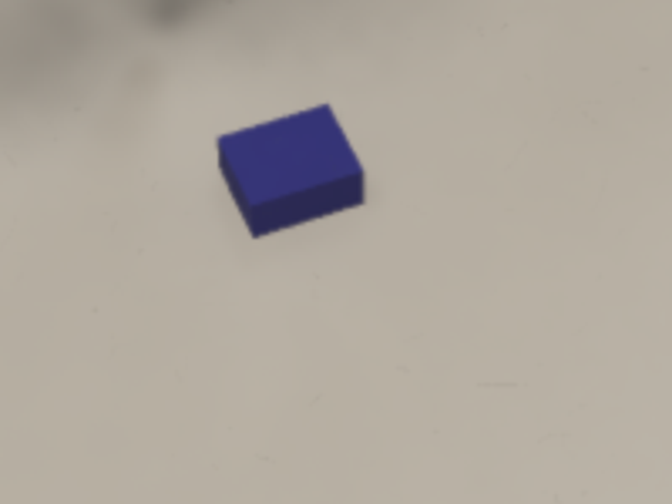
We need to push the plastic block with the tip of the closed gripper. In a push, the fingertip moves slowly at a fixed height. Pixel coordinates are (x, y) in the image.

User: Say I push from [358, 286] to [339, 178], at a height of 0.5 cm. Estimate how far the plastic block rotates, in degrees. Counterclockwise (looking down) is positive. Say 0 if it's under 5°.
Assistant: 29
